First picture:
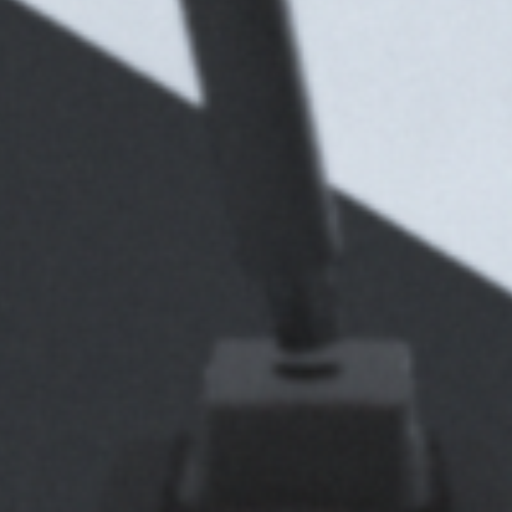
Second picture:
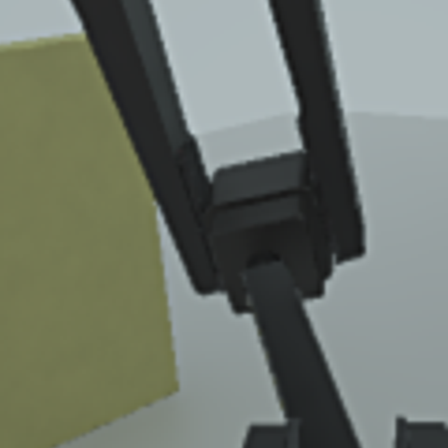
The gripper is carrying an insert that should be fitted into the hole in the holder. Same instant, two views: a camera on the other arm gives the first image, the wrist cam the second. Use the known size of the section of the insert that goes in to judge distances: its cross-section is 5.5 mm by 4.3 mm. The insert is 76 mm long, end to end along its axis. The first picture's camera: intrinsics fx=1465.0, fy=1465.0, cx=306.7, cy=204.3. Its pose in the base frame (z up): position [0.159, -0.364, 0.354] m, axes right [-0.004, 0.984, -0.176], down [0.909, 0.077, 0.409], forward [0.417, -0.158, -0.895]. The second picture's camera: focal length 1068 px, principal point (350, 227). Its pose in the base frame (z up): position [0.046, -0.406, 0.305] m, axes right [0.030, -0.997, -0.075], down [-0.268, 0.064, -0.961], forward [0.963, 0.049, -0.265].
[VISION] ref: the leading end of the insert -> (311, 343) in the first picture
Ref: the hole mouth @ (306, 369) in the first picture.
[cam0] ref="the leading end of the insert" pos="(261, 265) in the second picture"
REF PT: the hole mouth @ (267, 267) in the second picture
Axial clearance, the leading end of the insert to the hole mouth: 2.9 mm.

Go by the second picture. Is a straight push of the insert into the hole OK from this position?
Not yet. Swing the insert's back end 11° to the left and 4° away from the viewer, pivoting on its tip. Turn it 4° anticlockwise, as seen from its back end. Move the insert 1.1 mm to the right and 1.9 mm away from the viewer. Then slide it straight in.
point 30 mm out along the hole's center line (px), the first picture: (307, 4)
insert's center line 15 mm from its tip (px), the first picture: (271, 164)
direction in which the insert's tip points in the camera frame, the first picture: [0.21, 0.96, 0.20]
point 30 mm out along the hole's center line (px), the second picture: (259, 368)
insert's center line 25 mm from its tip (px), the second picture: (287, 339)
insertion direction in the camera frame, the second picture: [-0.03, -0.47, 0.88]
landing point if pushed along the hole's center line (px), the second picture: (262, 257)
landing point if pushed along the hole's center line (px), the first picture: (311, 377)
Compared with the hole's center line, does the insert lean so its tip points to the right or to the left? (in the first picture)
right
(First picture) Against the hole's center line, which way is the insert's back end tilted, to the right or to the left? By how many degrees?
12° left
